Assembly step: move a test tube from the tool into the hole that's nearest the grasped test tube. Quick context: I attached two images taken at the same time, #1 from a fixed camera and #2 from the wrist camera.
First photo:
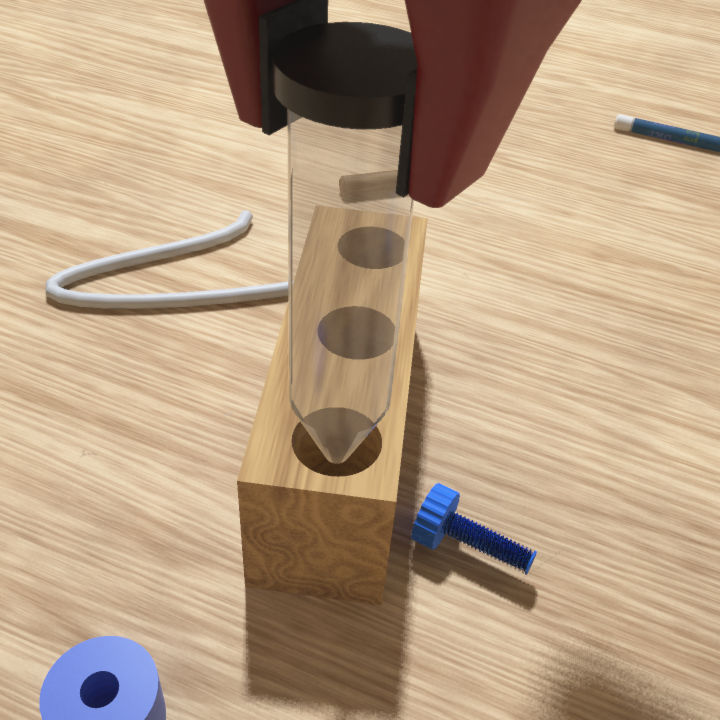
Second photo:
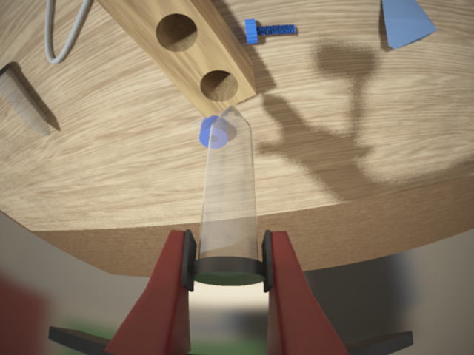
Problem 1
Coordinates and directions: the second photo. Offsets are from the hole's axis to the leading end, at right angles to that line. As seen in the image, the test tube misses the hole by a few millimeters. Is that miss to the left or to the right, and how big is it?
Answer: To the right, 9 mm

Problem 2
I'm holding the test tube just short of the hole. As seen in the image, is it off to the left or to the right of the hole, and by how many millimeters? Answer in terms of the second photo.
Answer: To the right, 9 mm

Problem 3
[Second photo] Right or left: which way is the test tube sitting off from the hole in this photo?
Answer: right

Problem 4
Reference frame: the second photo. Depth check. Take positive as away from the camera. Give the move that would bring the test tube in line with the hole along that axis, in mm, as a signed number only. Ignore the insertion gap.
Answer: -10
